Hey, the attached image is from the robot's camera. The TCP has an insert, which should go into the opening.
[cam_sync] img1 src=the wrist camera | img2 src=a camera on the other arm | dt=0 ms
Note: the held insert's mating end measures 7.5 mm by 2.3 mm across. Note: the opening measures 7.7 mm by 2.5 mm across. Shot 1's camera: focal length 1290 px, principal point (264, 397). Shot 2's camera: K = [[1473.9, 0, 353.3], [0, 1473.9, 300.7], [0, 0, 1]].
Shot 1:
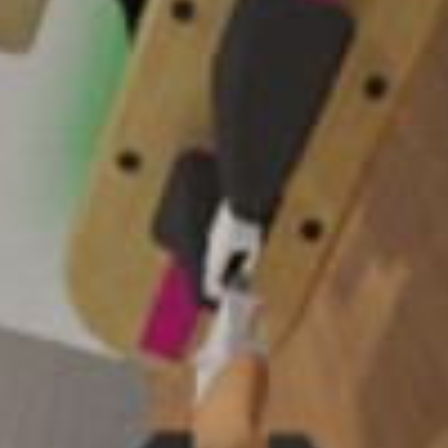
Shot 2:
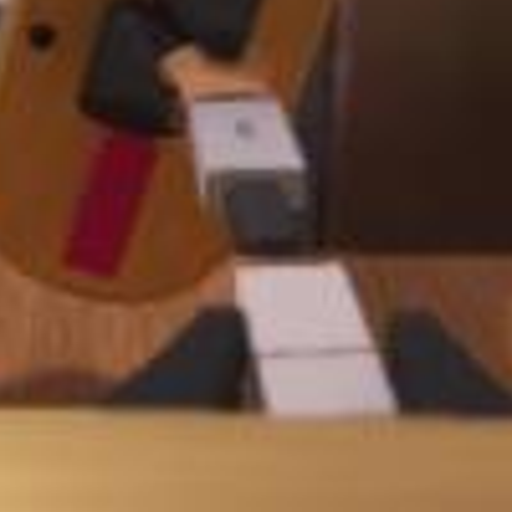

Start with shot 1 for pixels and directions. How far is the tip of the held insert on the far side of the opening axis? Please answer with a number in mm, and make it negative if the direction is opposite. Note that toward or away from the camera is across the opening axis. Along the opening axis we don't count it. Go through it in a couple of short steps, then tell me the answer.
Shot 1: tip at (232, 290), opening at (233, 270)
Shot 2: tip at (272, 247), opening at (289, 291)
Let g be the gap along the axis, d the offset away from shot 1's camera, and s the offset to the right in shot 1
s ≈ 0.0 mm
In shot 1 it looks 3.0 mm out along the axis: 0.32 g + 0.95 d = 3.0
In shot 2 it looks 5.0 mm out along the axis: 0.44 g - 0.51 d - 0.74 s = 5.0
Solving: g = 10.8 mm, d = -0.5 mm
So: -0.5

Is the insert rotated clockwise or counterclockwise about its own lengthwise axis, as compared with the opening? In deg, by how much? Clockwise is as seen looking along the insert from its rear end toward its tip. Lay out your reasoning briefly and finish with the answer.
Across its tip, its midline runs from (226, 287) to (238, 292)
Matched to the opening, that would run from (226, 287) to (238, 292)
So it's rolled about 0°
So: 0°

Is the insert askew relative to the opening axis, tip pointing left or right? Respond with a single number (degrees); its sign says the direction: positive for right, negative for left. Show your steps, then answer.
Tip at (232, 290)
50 mm back along its center line: (228, 434)
If it were straight, that would be at (227, 435)
The difference has a component of 1.2 px right
At about 8.75 px/mm, that's 1.2 / 8.75 = 0.1 mm
Its rear end leans asin(0.1 / 50) = 0° that way
So: 0
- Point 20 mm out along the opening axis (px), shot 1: (231, 314)
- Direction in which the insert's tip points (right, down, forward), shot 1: [-0.01, -0.41, 0.91]
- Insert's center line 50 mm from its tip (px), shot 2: (229, 105)
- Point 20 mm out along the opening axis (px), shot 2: (267, 216)
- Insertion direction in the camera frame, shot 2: [0.16, 0.42, -0.89]
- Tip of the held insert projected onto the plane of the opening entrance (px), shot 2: (284, 290)
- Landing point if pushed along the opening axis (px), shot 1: (233, 266)

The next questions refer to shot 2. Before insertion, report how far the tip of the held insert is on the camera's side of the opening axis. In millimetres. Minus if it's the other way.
0.3
